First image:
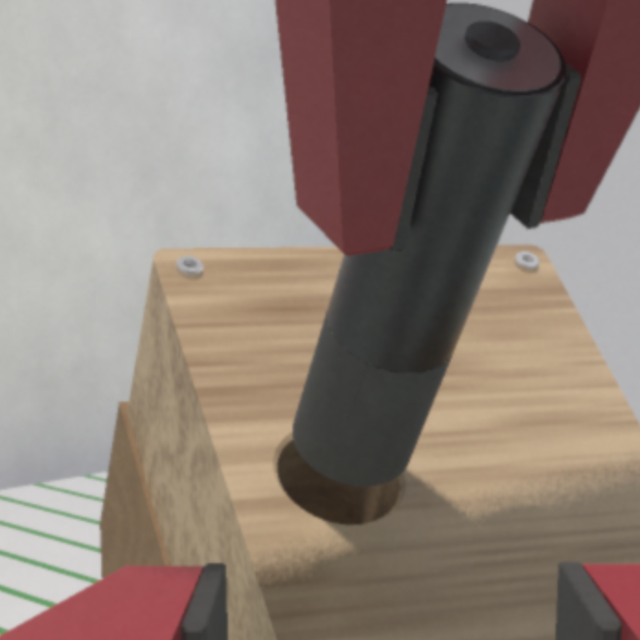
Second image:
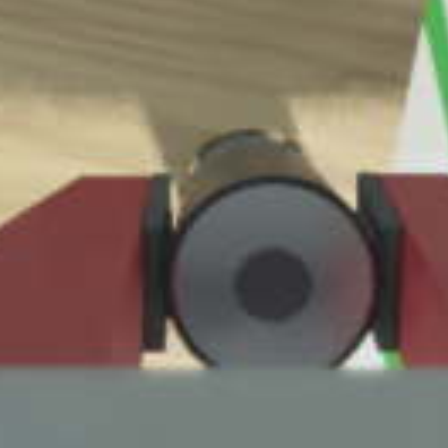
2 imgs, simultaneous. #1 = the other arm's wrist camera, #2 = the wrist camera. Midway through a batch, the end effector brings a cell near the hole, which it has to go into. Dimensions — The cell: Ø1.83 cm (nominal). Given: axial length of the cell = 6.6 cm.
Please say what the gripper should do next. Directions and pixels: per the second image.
It's lined up and straight, so push it straight in.
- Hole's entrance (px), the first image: (339, 473)
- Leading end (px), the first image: (351, 442)
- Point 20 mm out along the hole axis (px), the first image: (373, 378)
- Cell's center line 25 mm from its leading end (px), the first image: (396, 314)
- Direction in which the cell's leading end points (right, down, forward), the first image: [-0.21, 0.59, 0.78]
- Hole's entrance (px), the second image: (251, 199)
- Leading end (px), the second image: (252, 203)
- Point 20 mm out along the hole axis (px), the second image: (255, 215)
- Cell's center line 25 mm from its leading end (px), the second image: (258, 225)
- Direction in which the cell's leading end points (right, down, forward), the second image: [0.03, -0.12, 0.99]
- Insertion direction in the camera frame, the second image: [0.03, -0.12, 0.99]
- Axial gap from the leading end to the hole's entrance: 7.1 mm
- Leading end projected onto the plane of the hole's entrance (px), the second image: (251, 198)
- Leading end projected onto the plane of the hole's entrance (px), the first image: (340, 473)
